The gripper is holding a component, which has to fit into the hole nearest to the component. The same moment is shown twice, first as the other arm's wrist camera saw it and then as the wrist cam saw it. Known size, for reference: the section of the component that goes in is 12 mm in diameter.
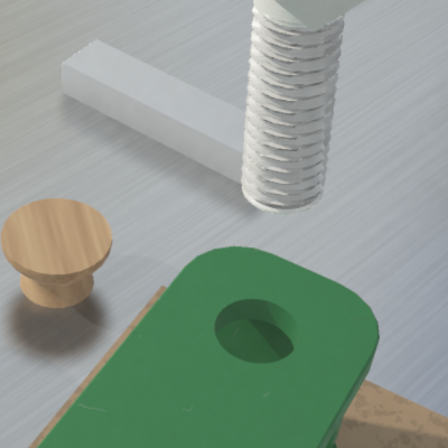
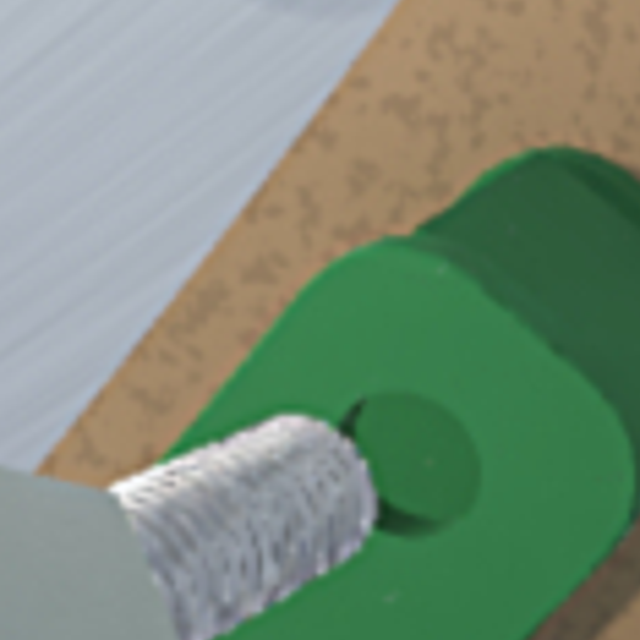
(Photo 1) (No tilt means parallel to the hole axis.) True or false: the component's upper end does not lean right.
true

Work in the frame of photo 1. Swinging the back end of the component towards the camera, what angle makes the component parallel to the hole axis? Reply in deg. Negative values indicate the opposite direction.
3

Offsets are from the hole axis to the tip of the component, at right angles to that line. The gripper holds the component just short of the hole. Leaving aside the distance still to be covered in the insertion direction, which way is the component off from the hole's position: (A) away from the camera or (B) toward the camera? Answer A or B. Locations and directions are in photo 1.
A

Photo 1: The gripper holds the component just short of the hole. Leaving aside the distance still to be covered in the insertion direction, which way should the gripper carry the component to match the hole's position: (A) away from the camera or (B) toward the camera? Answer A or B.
B

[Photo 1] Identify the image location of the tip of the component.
(282, 190)

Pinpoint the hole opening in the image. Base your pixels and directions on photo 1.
(256, 330)

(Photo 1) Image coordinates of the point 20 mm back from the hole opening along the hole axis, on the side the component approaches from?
(274, 236)

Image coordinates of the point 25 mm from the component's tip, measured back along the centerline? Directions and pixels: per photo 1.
(296, 36)

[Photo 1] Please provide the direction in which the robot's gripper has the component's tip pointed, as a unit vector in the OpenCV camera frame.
[-0.05, 0.74, 0.68]

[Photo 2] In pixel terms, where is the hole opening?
(404, 465)

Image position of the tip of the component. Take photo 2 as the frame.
(302, 491)

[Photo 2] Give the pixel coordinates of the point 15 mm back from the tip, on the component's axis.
(189, 550)

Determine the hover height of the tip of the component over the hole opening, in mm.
23 mm

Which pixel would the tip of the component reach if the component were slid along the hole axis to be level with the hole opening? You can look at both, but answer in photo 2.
(428, 396)

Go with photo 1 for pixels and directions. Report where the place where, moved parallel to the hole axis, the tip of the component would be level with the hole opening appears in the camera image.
(261, 299)

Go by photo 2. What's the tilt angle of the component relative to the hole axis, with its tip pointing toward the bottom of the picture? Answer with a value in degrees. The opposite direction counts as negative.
4

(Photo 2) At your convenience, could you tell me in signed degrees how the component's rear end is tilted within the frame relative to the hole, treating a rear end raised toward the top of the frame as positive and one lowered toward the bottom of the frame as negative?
+4°
